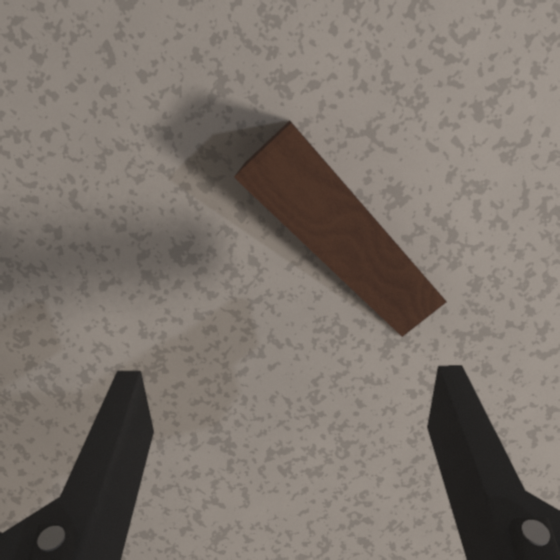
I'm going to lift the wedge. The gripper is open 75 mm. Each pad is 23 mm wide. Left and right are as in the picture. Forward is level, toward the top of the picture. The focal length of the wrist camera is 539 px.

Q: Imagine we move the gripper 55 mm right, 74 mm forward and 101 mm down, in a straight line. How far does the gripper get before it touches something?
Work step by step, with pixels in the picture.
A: Path of the gripper's tip: [289, 400] to [424, 106]
Height above the table: 96 mm to -5 mm
After 71 mm, a finger hits the wedge at [247, 189].
Answer: About 71 mm
